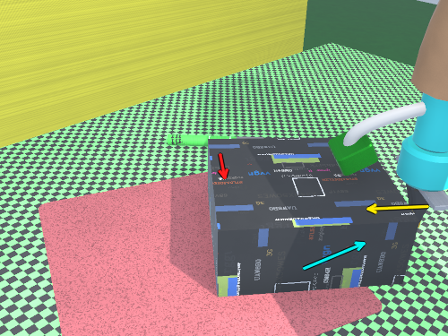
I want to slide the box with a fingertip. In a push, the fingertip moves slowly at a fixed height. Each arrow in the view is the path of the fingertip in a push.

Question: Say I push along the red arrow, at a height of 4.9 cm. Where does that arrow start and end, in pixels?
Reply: From (220, 154) to (224, 177)

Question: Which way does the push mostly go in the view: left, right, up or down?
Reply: down

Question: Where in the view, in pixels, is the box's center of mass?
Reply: (298, 206)

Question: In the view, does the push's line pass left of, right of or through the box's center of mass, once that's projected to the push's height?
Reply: Left of it

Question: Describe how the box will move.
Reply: It slides, and turns counterclockwise by about 15° (seen from above).
